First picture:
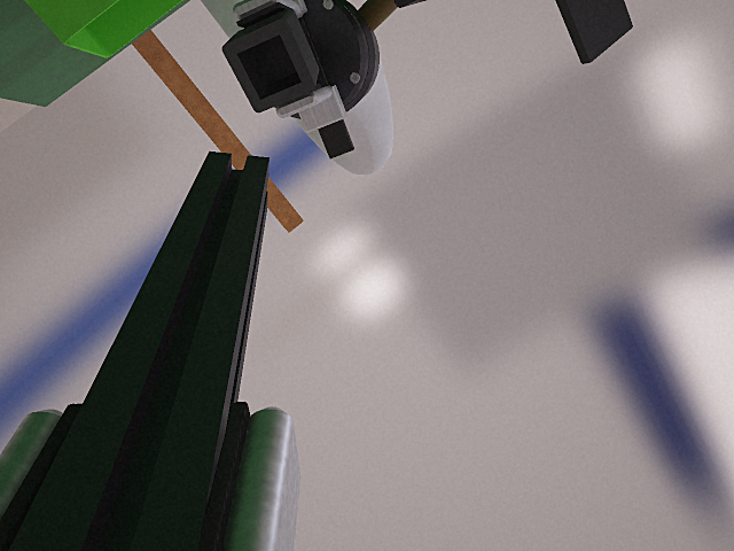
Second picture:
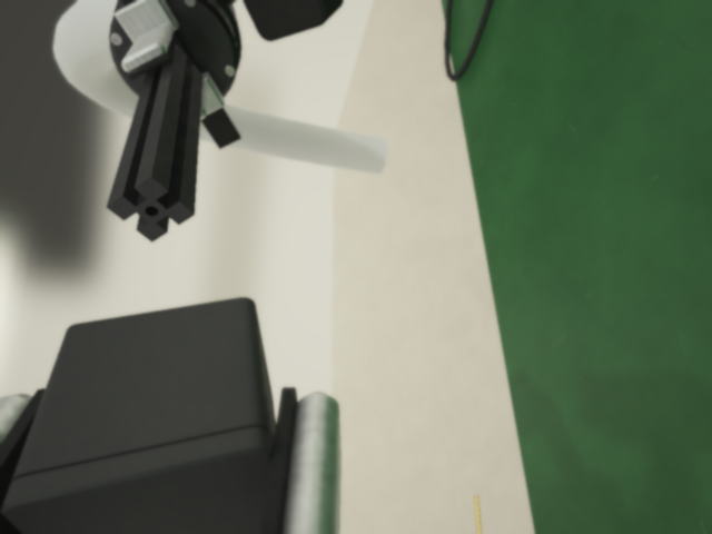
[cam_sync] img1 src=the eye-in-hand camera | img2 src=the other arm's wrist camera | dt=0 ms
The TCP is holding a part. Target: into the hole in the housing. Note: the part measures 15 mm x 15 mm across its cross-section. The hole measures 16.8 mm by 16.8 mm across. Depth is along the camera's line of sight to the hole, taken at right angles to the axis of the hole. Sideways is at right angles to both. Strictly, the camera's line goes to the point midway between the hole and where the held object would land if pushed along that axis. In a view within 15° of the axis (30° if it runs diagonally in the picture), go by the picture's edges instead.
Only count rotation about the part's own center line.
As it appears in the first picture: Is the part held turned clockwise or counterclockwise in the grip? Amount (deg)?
8.1 degrees clockwise
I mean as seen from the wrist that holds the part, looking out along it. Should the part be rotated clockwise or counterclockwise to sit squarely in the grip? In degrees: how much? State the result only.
8.1 degrees counterclockwise
